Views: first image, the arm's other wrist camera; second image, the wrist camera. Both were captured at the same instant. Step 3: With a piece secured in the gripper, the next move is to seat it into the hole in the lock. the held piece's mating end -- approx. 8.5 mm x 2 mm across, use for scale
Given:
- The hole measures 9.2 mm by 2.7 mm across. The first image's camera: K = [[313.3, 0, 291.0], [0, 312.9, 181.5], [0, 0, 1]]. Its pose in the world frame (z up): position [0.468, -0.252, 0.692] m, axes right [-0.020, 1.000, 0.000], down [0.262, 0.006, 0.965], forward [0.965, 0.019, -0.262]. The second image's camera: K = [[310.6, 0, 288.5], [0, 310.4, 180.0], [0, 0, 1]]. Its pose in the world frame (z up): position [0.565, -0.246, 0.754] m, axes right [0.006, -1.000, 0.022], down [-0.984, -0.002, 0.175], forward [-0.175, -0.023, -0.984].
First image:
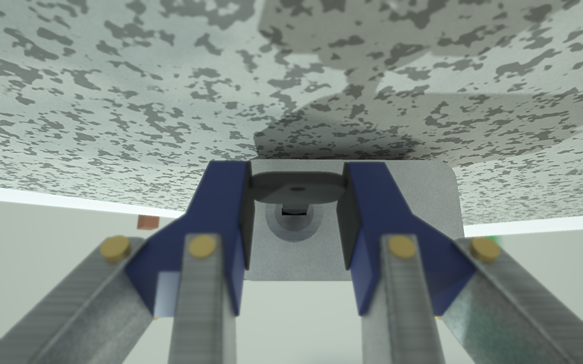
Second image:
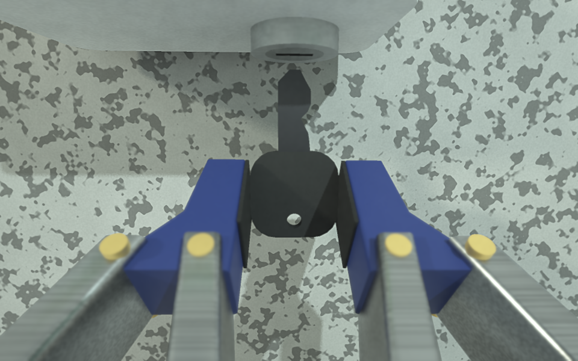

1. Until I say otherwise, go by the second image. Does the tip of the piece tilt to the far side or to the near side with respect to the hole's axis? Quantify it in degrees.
0°
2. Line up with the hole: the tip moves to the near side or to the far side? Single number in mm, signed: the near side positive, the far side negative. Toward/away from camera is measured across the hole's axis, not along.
-0.3
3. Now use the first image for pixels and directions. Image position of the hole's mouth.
(294, 211)
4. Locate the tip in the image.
(294, 210)
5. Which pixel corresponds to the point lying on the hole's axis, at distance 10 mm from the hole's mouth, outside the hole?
(295, 206)
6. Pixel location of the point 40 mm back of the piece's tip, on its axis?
(298, 181)
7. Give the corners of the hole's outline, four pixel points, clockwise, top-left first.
(281, 208), (306, 208), (306, 215), (281, 215)
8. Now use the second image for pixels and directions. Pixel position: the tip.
(294, 70)
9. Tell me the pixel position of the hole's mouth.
(294, 54)
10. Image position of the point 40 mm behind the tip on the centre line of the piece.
(294, 224)
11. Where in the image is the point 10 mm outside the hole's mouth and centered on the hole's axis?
(294, 96)
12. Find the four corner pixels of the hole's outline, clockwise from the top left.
(275, 53), (313, 53), (312, 56), (275, 55)
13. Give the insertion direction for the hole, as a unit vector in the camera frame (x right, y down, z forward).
[0.01, -0.98, -0.18]
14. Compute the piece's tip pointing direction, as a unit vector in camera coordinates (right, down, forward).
[0.00, -0.98, -0.18]
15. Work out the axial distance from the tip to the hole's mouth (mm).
3.7 mm
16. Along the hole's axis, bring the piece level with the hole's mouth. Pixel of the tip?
(294, 54)
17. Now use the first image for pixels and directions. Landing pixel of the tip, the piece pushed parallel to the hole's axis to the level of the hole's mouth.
(293, 212)
